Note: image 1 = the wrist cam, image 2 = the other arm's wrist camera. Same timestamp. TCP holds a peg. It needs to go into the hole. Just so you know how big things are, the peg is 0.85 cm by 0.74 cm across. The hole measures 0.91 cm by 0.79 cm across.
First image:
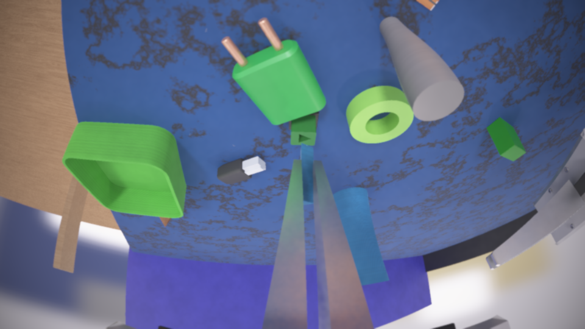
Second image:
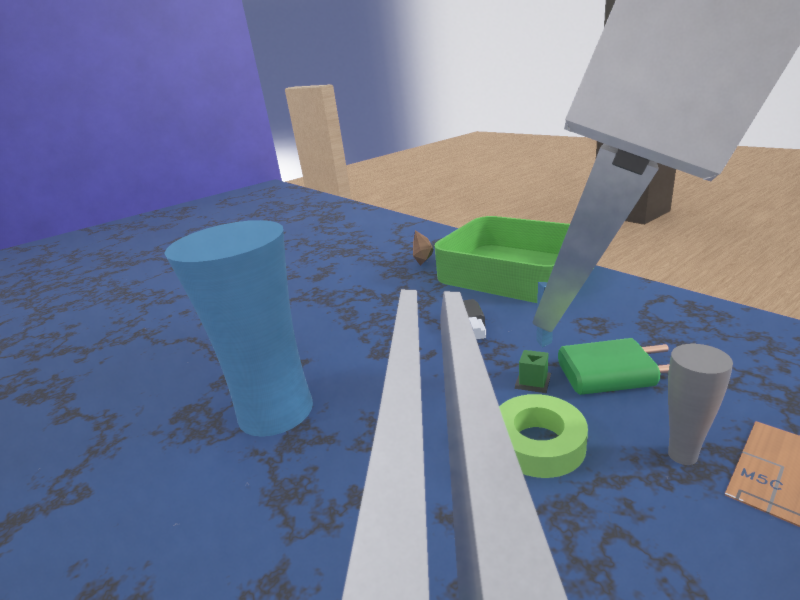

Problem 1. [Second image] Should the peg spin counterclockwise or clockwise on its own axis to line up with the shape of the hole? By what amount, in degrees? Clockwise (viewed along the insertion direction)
counterclockwise, 1.6°

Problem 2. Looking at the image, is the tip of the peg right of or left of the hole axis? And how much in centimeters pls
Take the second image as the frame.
right, 0.49 cm

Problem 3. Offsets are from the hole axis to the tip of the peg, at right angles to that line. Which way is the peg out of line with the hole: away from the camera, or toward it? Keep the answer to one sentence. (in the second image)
It is out of line toward the camera.

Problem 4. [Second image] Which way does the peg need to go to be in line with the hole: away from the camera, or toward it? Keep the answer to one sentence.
It needs to go away from the camera.

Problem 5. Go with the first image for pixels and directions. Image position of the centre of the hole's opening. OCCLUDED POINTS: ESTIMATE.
(303, 138)

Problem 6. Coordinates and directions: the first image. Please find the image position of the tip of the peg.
(305, 147)

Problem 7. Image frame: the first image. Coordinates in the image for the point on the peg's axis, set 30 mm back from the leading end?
(304, 193)

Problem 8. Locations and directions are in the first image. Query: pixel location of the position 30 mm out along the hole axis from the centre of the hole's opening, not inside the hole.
(302, 181)

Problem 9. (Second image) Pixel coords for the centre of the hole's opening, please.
(533, 357)

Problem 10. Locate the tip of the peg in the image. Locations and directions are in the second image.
(543, 343)

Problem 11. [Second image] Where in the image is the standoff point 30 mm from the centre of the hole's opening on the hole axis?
(535, 308)

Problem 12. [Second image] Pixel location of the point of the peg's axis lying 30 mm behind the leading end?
(545, 293)

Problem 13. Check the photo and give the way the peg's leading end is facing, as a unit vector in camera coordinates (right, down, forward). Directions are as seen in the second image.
[0.08, 0.93, 0.37]

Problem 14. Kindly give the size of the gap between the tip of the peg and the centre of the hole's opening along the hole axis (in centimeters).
0.97 cm

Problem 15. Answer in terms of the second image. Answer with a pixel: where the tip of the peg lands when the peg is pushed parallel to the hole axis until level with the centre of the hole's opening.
(542, 359)

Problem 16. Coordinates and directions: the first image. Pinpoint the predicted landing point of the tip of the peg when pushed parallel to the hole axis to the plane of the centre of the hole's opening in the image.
(305, 134)
